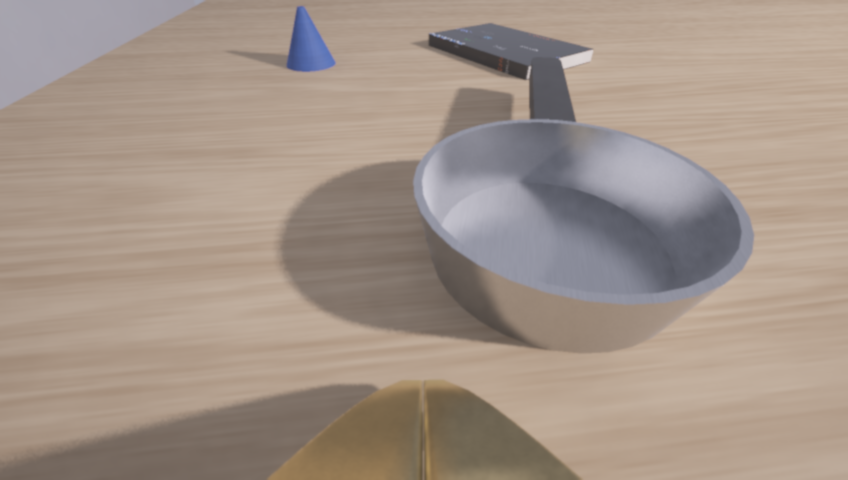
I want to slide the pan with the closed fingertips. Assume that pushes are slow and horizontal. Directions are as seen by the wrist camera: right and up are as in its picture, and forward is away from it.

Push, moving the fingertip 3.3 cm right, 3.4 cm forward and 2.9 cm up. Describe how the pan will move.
It slides along with almost no turn.

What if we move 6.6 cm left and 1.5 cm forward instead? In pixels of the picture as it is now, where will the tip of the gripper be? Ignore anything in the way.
(227, 370)

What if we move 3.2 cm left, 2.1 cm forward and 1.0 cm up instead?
(330, 335)

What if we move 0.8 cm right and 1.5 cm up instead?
(448, 336)

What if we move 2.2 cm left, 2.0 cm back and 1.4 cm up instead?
(333, 363)

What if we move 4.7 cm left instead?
(263, 388)

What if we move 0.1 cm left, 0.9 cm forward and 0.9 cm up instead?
(419, 349)
